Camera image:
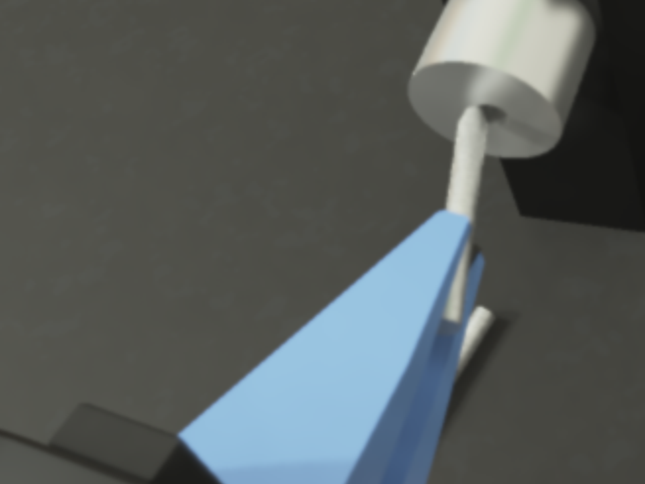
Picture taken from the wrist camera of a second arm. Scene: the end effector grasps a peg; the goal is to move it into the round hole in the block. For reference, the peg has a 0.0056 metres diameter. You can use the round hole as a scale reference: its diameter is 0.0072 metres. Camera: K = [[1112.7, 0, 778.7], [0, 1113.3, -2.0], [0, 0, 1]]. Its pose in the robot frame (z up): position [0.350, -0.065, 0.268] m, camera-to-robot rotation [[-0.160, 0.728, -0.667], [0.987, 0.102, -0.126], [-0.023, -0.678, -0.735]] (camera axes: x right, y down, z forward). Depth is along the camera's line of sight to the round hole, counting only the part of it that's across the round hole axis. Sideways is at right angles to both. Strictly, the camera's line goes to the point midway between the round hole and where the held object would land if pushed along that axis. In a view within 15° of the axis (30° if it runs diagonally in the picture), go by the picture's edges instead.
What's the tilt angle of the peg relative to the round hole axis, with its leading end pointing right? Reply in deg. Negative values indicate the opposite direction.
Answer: -11.7
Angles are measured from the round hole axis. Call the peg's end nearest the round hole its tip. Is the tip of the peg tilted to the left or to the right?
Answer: The tip is tilted to the left.
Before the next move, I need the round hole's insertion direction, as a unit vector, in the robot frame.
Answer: [-1.00, 0.00, 0.00]
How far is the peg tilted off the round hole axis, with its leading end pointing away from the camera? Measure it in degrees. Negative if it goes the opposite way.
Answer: 8.8
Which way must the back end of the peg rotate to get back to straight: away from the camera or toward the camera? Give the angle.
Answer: Away from the camera, 8.8°
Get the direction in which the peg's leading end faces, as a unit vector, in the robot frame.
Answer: [-0.97, -0.25, -0.05]
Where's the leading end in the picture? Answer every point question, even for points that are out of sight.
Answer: (474, 112)
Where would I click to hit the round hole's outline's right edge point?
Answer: (508, 121)
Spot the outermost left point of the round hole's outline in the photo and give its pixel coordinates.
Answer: (475, 108)
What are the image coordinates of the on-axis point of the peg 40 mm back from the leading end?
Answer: (451, 283)
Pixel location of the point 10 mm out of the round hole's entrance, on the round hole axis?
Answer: (475, 155)
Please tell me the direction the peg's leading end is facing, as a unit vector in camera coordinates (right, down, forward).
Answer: [-0.09, -0.70, 0.71]
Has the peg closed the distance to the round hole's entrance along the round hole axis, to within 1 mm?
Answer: Yes
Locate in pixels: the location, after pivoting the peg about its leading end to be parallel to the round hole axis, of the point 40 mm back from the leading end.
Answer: (399, 287)
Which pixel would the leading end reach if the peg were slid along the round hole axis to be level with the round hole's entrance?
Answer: (475, 109)
